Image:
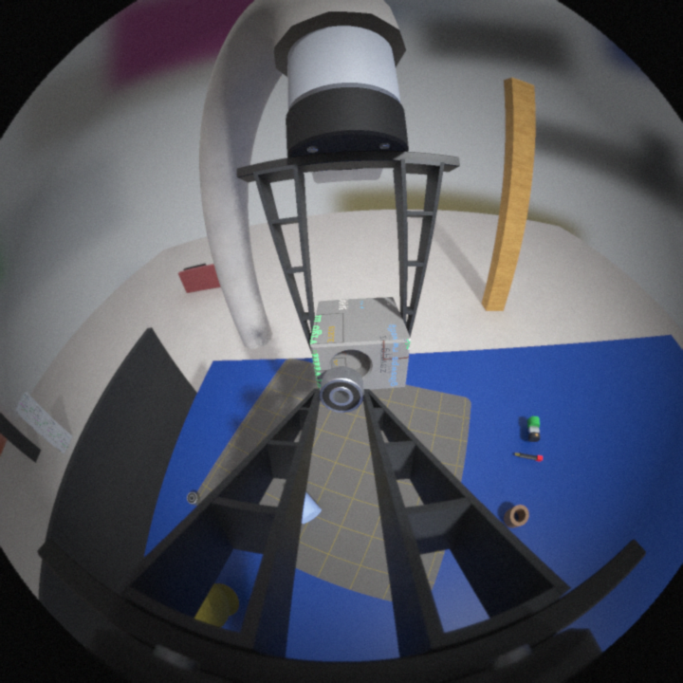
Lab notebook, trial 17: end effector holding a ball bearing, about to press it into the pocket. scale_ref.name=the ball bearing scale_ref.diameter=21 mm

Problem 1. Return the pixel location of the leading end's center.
(342, 383)
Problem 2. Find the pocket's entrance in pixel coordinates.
(350, 367)
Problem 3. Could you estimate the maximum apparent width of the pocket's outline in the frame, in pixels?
40 px
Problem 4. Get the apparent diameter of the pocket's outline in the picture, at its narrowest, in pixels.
30 px
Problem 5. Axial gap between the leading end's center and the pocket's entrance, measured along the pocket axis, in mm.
11.6 mm
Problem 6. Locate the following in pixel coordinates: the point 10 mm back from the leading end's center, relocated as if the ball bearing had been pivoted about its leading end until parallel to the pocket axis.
(342, 398)
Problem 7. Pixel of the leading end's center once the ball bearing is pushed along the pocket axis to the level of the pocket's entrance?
(342, 368)
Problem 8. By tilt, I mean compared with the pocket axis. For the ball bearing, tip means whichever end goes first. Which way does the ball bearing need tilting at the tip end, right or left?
Left
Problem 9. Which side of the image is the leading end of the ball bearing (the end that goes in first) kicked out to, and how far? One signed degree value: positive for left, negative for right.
-3°
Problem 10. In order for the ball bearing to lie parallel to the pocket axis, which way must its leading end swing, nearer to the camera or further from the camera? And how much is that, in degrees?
nearer, 7 degrees
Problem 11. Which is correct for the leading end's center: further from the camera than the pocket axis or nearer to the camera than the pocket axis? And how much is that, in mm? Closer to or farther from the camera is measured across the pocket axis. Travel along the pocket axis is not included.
further, 1.0 mm
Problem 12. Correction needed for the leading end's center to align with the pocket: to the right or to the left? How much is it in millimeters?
right, 4.5 mm
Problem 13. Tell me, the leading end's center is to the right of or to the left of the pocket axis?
left
